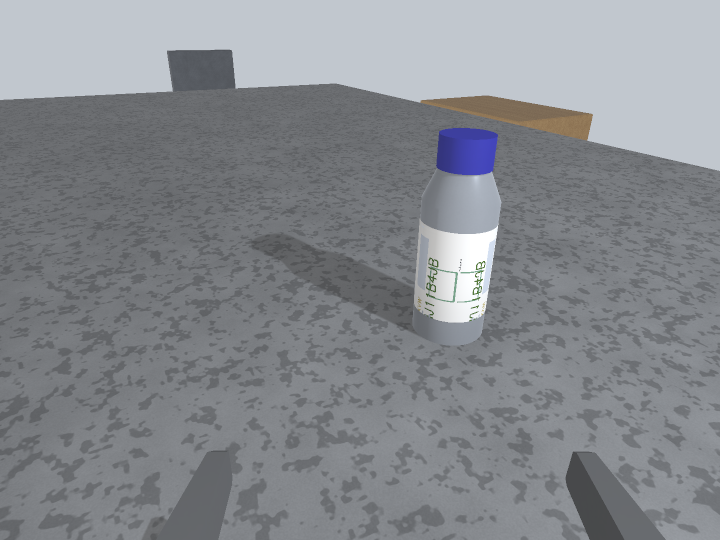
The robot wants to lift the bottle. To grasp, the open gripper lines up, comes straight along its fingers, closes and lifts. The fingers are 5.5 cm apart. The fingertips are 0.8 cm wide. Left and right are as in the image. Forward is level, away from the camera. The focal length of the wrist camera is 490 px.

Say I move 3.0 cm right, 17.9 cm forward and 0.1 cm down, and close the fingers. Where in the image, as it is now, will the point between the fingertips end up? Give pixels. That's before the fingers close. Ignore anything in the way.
(434, 172)

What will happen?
A finger hits the bottle on the way in.
